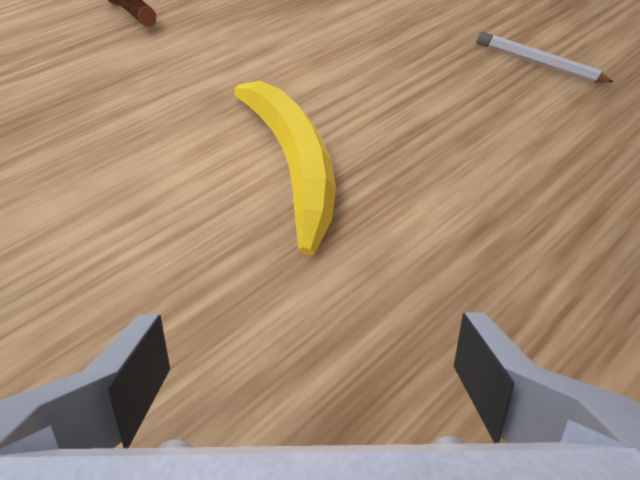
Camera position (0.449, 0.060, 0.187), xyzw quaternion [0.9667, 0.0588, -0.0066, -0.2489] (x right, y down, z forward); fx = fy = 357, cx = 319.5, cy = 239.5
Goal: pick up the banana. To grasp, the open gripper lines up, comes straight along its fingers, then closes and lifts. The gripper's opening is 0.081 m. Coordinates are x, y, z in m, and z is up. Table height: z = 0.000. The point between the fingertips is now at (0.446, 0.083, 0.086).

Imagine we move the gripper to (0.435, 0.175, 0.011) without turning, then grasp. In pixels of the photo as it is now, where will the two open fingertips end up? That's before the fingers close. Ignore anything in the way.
(244, 210) and (382, 210)

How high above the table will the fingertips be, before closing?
0.011 m

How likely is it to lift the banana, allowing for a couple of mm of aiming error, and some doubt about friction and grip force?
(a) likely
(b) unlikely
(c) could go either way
a

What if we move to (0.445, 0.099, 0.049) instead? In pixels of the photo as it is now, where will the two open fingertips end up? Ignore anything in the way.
(211, 323) and (418, 321)

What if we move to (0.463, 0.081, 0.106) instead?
(205, 340) and (564, 337)

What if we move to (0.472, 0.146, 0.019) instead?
(300, 256) and (453, 256)

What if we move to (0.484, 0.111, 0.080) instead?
(313, 274) and (559, 273)

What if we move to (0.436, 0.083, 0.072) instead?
(151, 349) and (409, 347)

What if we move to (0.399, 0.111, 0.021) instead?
(137, 302) and (306, 301)

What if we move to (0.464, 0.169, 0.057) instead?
(285, 174) and (459, 174)
